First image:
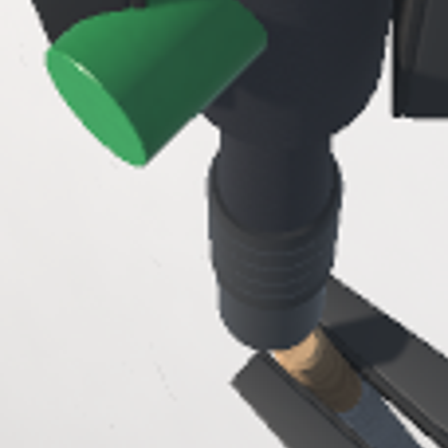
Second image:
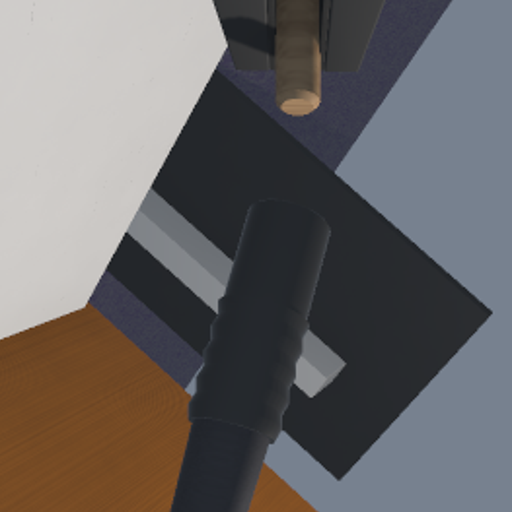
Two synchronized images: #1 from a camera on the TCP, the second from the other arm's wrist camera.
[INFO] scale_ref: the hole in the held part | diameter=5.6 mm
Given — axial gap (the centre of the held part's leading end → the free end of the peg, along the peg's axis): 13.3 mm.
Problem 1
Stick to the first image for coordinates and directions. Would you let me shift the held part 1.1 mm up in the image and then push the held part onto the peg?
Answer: No. That move goes the wrong way. Tilt the held part's rear end 12° left and 9° down in the image, pivoting on its leading end. Move the held part 1.1 mm down in the image. Then guide it straight on.
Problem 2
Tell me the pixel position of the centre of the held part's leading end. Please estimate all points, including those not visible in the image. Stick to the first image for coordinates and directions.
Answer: (270, 302)
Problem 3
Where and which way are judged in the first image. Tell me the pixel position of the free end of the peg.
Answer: (297, 342)
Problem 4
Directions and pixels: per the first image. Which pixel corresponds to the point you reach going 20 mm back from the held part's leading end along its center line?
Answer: (274, 208)
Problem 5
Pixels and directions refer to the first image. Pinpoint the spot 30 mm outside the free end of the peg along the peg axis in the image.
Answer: (231, 270)
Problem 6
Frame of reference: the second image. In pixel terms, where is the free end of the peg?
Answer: (297, 107)
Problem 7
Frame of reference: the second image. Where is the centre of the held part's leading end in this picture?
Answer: (290, 219)
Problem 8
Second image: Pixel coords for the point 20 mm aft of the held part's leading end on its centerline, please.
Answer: (244, 383)
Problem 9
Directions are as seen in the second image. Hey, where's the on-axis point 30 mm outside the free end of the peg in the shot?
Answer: (297, 361)
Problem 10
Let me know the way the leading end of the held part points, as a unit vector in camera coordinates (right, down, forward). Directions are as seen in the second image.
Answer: [0.25, -0.95, 0.19]
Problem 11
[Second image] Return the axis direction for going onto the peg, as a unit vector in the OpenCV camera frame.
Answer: [0.00, -0.99, 0.14]
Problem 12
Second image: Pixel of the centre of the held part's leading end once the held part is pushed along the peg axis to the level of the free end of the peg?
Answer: (290, 110)
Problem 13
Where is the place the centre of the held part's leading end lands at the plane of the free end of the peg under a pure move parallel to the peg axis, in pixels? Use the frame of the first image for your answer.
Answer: (297, 331)
